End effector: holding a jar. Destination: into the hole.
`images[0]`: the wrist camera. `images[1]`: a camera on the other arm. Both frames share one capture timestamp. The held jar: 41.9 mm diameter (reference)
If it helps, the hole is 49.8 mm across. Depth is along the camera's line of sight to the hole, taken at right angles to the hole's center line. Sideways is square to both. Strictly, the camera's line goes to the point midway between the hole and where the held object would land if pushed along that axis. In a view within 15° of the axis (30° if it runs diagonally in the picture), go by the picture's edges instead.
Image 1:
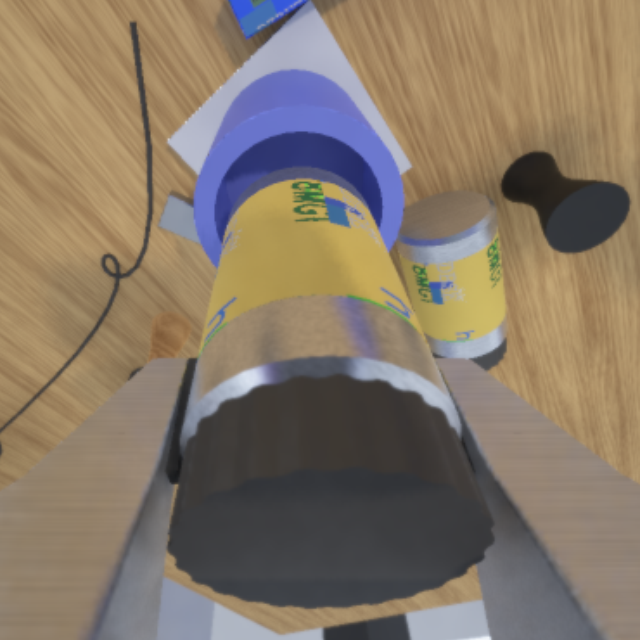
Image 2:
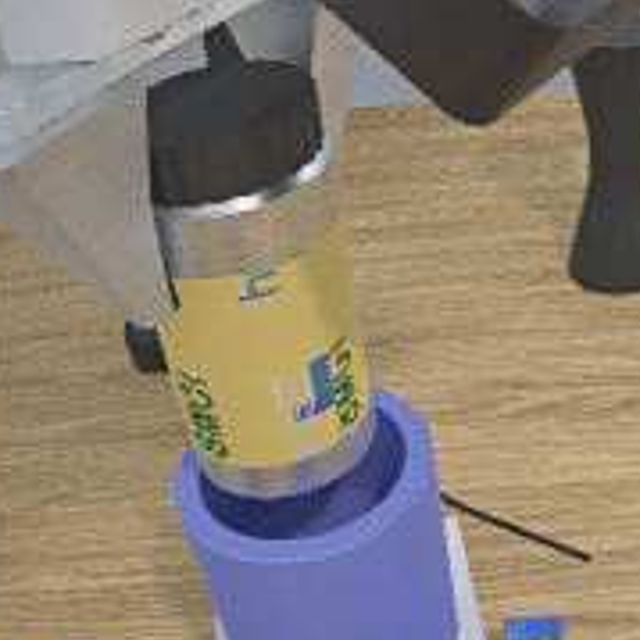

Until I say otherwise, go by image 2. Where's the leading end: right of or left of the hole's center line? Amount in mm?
2 mm left
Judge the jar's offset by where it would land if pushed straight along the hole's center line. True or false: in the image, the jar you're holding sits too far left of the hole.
True
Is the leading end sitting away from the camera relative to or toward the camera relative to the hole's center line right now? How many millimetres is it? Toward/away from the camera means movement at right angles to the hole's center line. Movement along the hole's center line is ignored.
2 mm away
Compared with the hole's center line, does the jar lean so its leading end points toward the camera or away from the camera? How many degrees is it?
0.0°
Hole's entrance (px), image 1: (298, 220)
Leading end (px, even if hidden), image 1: (298, 237)
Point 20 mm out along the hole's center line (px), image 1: (301, 253)
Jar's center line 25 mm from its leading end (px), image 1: (303, 285)
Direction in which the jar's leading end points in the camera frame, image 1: [0.00, -0.61, 0.79]
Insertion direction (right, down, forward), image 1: [0.00, -0.61, 0.79]
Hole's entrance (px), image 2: (301, 462)
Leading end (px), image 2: (287, 440)
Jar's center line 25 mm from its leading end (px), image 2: (266, 353)
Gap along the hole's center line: 6 mm
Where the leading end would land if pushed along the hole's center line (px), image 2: (292, 459)
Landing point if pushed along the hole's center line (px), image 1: (298, 227)
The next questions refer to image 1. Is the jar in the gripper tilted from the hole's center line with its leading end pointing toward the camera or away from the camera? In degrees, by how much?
0.0°
